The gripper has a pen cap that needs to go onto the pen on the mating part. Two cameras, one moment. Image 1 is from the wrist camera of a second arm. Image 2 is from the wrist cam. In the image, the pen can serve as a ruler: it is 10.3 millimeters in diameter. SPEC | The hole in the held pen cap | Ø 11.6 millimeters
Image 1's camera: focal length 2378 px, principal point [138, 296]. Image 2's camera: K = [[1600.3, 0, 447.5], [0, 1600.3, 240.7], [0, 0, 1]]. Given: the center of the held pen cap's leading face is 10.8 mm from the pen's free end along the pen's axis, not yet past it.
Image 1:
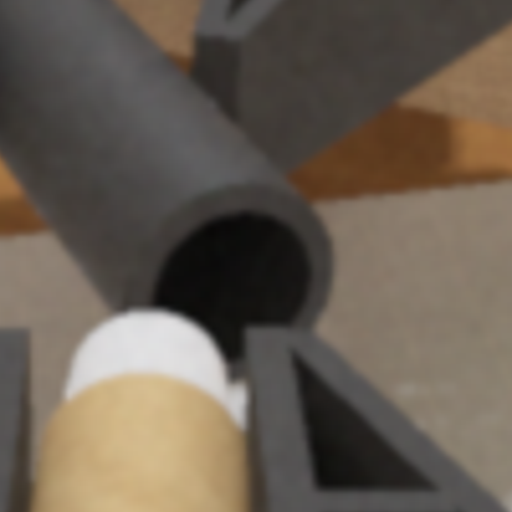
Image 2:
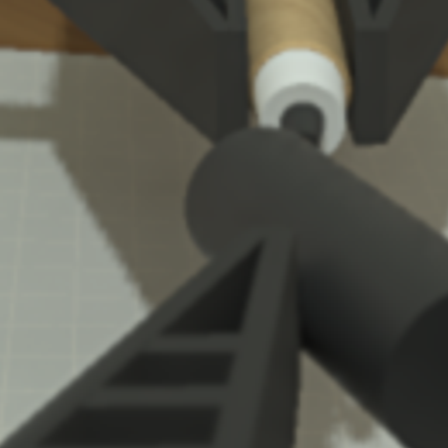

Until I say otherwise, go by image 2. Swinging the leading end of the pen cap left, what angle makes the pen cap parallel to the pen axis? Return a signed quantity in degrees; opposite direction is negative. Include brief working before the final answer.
Leading end at [256, 199]
30 mm back along its center line: [389, 308]
If it were straight, that would be at [262, 344]
The difference has a component of 129.9 px right
At about 11.98 px/mm, that's 129.9 / 11.98 = 10.8 mm
Its tail end leans asin(10.8 / 30) = 21° that way, so its leading end points left
Answer: -21
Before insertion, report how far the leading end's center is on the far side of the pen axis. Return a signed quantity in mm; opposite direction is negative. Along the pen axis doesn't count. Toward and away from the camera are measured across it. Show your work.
Image 2: leading end at [256, 199], pen at [305, 145]
Image 1: leading end at [232, 288], pen at [150, 336]
Let g be the gap along the axis, d the offset away from image 2's camera, and s the offset to the right in image 2
s ≈ -5.4 mm
In image 2 it looks 4.8 mm out along the axis: 0.37 g + 0.93 d + 0.04 s = 4.8
In image 1 it looks 3.5 mm out along the axis: 0.43 g - 0.9 d + 0.02 s = 3.5
Solving: g = 10.7 mm, d = 1.1 mm
Answer: 1.1
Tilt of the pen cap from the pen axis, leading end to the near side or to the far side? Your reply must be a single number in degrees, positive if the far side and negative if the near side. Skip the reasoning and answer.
3
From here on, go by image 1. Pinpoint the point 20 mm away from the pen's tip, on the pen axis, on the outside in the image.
[156, 216]
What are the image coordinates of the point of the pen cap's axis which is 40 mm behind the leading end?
[52, 71]
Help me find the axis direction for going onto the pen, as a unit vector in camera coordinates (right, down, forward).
[-0.03, 0.41, -0.91]
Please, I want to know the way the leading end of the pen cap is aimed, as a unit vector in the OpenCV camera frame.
[0.33, 0.45, -0.83]
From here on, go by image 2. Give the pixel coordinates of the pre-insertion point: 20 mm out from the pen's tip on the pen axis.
[314, 223]
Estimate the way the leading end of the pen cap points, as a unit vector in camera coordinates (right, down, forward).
[-0.47, -0.33, 0.82]
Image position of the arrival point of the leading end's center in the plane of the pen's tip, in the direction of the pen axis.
[255, 158]
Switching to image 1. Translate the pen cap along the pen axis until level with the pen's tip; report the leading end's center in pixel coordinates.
[234, 358]
